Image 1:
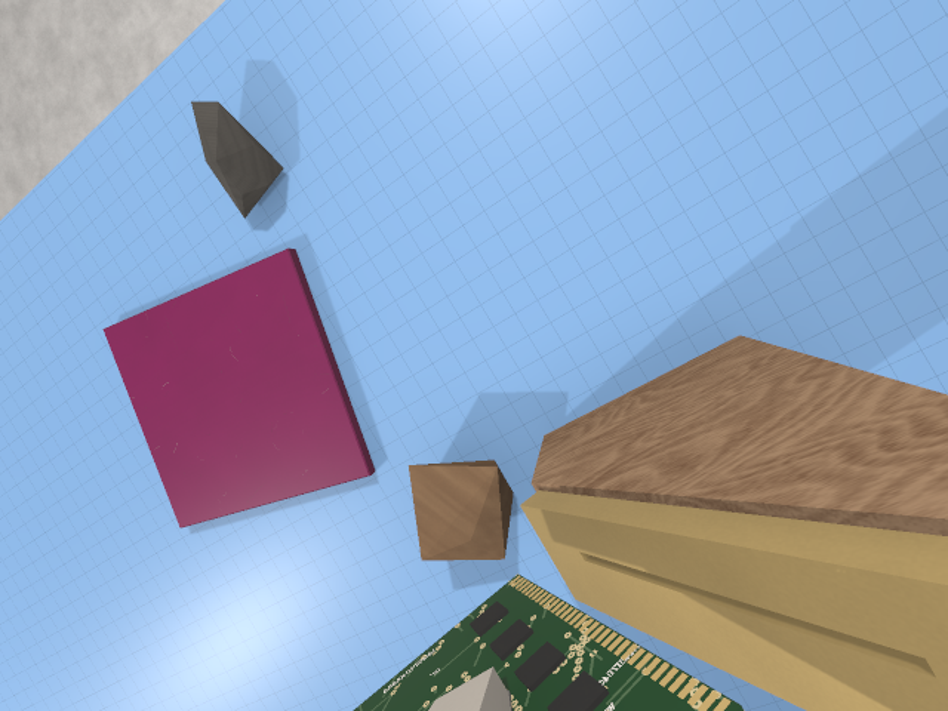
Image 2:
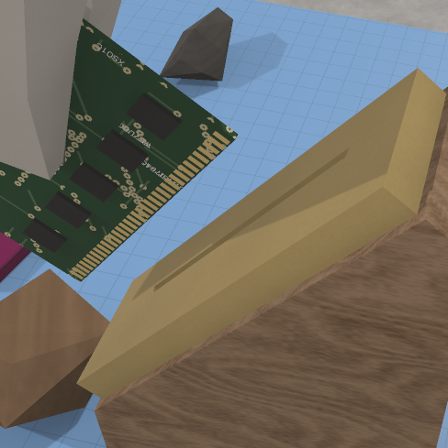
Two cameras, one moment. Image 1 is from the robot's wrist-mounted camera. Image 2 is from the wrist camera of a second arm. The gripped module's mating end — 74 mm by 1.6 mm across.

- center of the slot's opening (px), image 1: (691, 591)
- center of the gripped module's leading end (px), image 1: (593, 619)
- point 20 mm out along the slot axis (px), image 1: (621, 667)
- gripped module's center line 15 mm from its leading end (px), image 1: (538, 671)
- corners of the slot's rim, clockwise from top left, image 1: (580, 552), (919, 656), (931, 676), (585, 560)
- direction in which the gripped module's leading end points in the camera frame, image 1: [0.80, -0.47, 0.37]
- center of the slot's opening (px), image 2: (237, 230)
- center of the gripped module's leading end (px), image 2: (149, 217)
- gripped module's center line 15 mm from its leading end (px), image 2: (92, 178)
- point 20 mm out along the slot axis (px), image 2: (163, 175)
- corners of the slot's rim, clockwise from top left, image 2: (155, 285), (347, 148), (343, 158), (151, 294)
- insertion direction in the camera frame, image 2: [0.72, 0.60, 0.35]
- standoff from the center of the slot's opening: 14.7 mm
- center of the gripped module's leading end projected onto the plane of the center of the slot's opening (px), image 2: (202, 254)
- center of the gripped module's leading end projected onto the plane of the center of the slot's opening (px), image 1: (639, 573)
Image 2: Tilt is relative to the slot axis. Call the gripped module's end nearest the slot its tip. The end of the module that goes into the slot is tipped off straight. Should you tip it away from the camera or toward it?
away
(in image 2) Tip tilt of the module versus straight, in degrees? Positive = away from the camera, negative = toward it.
-2°
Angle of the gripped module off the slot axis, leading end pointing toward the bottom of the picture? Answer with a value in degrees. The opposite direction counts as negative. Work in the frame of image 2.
-1
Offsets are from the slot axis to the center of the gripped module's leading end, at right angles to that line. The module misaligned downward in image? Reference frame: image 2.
Yes
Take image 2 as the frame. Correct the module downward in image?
No
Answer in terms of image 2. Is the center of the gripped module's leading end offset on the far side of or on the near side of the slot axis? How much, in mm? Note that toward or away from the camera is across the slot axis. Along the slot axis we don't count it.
11.6 mm to the far side
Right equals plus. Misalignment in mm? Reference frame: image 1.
-8.7 mm
